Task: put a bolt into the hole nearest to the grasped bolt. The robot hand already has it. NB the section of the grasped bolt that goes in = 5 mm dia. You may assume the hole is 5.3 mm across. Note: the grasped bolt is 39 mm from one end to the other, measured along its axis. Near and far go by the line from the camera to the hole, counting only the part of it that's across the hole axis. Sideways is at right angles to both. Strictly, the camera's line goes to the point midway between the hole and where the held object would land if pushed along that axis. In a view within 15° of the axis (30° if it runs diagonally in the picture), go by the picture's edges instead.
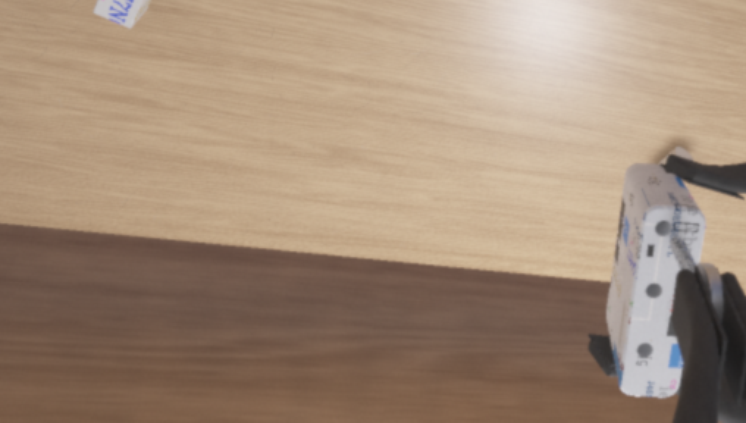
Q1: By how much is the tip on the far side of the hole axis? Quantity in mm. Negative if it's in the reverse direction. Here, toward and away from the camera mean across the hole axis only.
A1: +6
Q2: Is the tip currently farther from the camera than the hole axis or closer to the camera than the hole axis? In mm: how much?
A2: farther, 6 mm
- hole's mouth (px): [663, 228]
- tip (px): [677, 243]
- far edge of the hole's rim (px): [666, 235]
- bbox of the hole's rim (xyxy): [654, 220, 671, 236]
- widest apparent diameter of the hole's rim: 17 px
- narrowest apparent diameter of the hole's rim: 16 px
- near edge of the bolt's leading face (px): [674, 237]
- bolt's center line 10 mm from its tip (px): [685, 260]
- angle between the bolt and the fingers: 3°
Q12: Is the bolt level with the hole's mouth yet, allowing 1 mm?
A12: yes
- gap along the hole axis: 0 mm
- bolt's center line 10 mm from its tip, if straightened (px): [685, 261]
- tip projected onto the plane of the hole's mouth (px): [676, 243]
